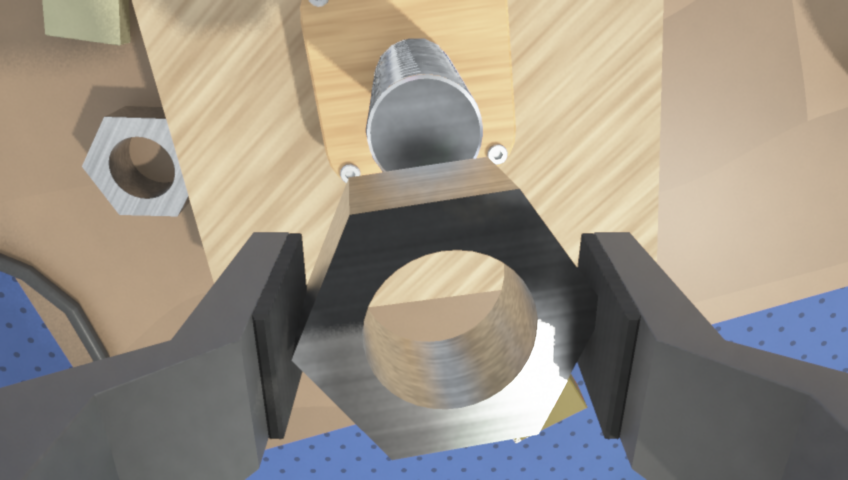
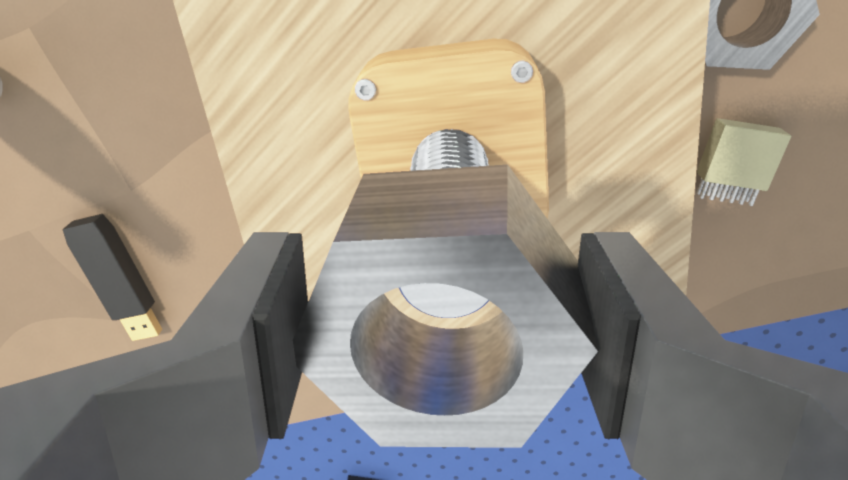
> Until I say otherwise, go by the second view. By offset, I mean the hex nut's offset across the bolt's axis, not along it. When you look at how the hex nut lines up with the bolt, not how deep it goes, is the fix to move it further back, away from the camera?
Yes

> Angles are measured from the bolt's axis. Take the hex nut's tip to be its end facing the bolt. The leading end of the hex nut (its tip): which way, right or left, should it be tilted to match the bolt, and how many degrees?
Left, 4°

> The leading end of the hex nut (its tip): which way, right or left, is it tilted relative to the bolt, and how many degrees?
Right, 4°

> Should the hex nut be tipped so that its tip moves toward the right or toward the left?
Its tip should move toward the left.

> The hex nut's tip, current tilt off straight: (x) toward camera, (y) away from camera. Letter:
x

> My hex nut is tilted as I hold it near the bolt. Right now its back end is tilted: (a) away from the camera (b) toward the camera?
a
